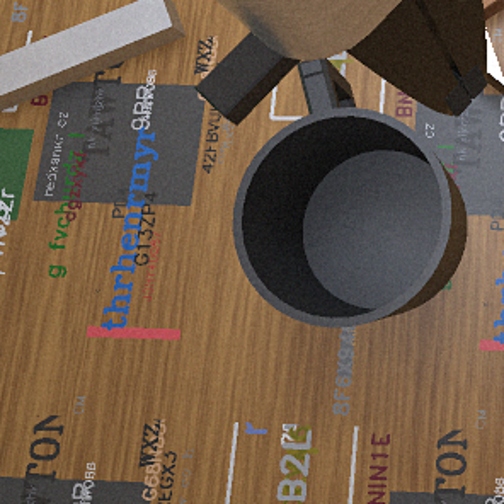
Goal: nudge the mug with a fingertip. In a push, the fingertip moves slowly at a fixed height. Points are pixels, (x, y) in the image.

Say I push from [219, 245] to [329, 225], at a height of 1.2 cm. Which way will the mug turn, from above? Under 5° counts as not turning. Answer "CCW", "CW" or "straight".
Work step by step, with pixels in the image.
In the image, it goes mostly right.
The center of mass is at [365, 210]. Projected to the push's height, it's at [375, 214].
The push's line passes through the center of mass.
Pushing right, through the center of mass, slides it with almost no turn.
Answer: straight
